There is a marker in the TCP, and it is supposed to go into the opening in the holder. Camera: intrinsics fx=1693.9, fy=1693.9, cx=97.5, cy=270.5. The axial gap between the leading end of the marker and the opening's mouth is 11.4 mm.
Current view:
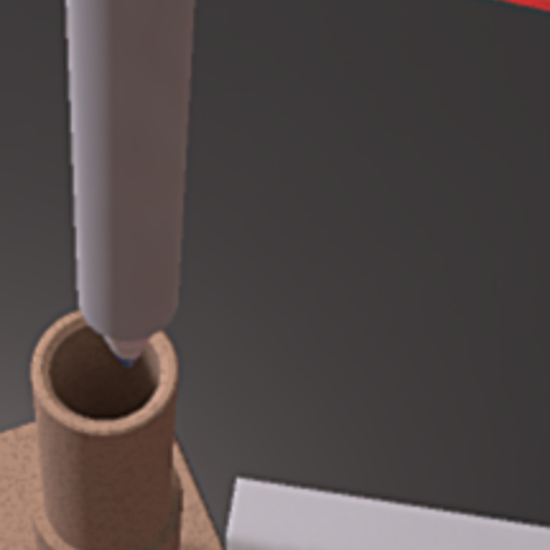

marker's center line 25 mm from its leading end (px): (128, 256)
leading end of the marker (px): (127, 362)
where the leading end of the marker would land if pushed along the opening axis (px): (127, 404)

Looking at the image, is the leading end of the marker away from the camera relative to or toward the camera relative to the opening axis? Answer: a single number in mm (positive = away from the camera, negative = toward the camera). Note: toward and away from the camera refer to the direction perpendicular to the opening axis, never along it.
-5.6
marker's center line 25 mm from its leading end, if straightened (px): (128, 256)
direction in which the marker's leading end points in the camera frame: [0.01, 0.53, 0.85]
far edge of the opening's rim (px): (104, 319)
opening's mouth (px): (104, 367)
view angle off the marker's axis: 29 degrees
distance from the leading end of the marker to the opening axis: 6.3 mm
